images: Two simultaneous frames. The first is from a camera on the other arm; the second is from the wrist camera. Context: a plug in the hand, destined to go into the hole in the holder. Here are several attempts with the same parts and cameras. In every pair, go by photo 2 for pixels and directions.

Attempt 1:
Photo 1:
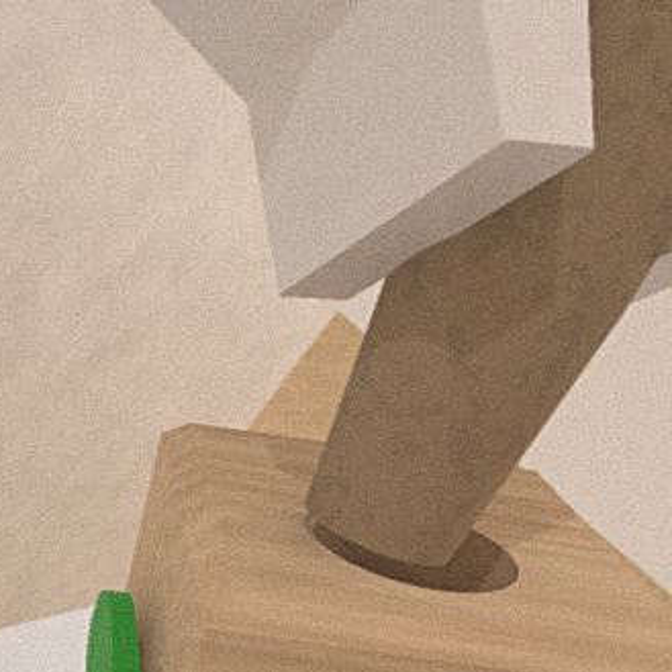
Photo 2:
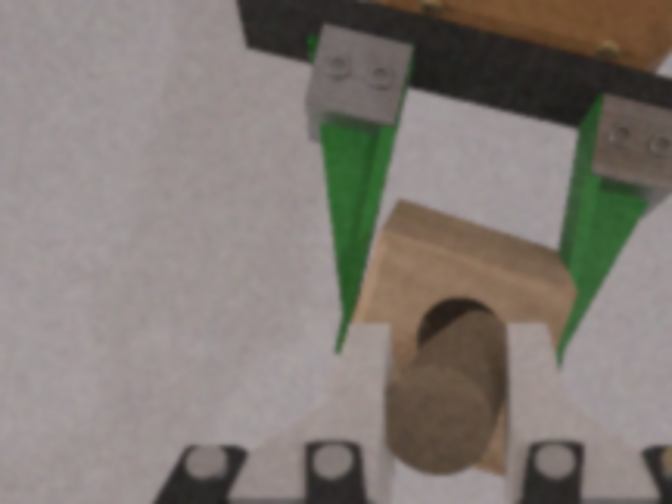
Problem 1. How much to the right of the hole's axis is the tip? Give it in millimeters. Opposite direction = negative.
3.4
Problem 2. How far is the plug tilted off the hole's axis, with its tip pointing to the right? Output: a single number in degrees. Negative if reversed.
10
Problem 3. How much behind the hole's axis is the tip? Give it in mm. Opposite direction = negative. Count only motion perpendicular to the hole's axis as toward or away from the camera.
0.2
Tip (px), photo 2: [480, 342]
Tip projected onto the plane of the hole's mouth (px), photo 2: [479, 340]
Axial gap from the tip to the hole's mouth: 1.1 mm

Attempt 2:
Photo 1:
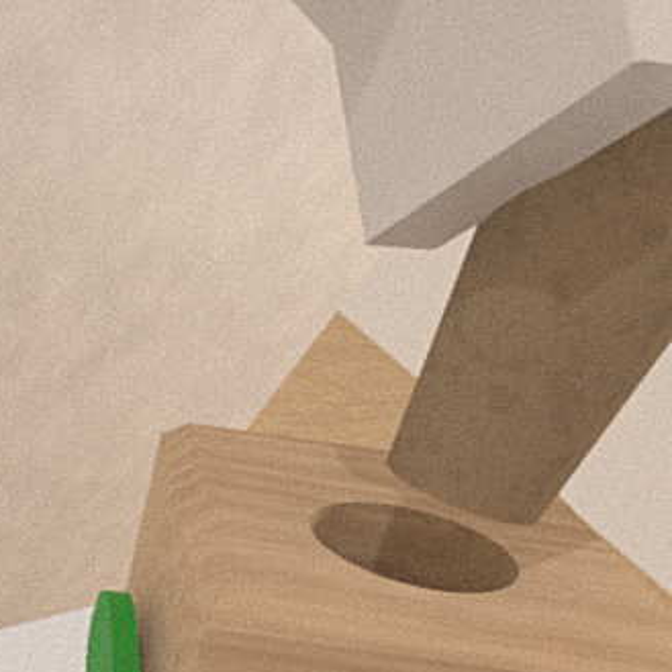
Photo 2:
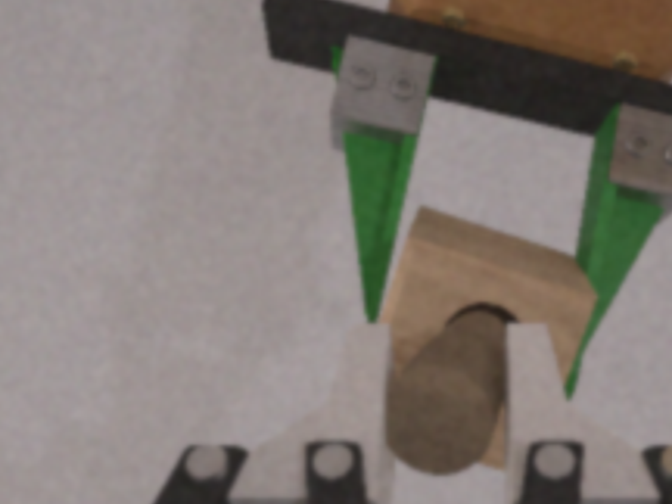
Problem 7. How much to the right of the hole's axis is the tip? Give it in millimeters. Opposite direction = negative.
-0.8
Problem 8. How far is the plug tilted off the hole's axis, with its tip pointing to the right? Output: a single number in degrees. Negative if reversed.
9
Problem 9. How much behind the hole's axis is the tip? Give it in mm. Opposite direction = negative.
-1.7
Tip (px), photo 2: [478, 342]
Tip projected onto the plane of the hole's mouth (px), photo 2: [478, 334]
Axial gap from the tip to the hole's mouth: 5.0 mm

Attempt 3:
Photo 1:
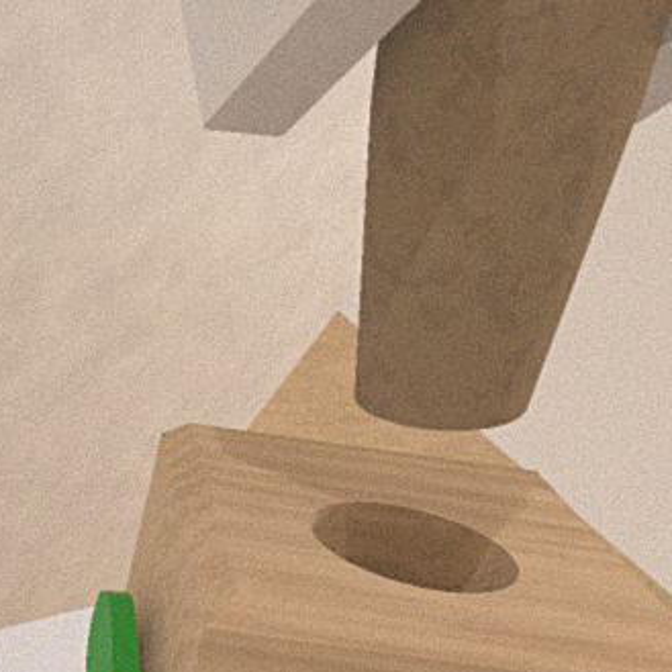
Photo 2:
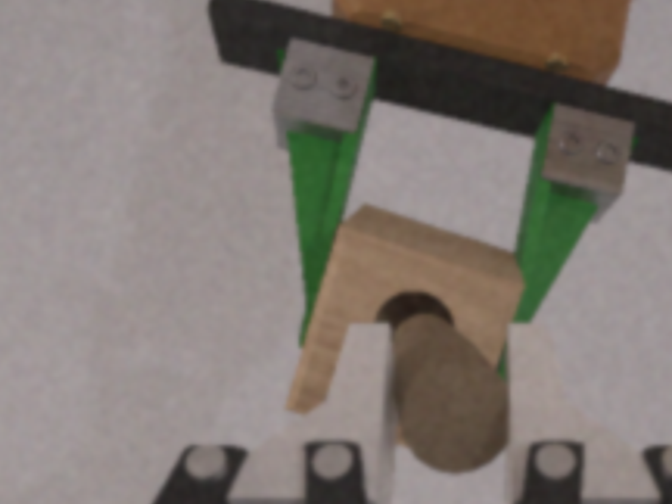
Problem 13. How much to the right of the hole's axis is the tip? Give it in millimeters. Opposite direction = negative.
2.4
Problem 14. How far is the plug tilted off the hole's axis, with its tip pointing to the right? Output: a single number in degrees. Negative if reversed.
-10
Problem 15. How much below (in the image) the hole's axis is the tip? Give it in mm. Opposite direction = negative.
-0.2
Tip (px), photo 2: [424, 345]
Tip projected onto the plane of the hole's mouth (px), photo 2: [427, 329]
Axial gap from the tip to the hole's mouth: 10.9 mm
